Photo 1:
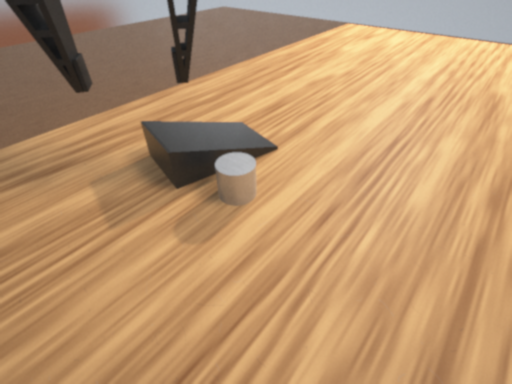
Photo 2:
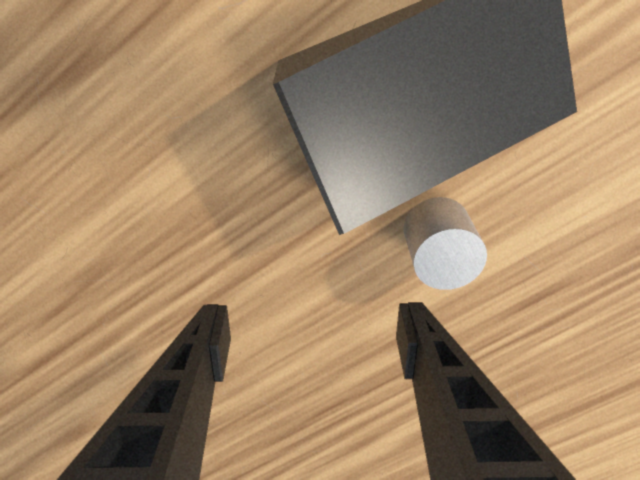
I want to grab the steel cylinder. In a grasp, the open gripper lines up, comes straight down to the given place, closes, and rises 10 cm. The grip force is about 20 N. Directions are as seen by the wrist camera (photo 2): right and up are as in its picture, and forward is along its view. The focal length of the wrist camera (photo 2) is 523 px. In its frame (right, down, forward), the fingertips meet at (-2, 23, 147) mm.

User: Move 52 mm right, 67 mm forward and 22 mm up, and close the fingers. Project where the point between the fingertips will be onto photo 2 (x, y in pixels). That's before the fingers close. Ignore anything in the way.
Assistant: (443, 241)

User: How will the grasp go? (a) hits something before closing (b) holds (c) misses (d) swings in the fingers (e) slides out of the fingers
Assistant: b

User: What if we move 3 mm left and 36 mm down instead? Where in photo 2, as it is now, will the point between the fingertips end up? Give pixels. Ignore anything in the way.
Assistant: (302, 447)

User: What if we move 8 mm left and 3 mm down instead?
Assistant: (284, 331)

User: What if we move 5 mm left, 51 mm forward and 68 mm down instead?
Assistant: (302, 479)

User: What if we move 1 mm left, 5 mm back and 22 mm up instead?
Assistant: (307, 241)
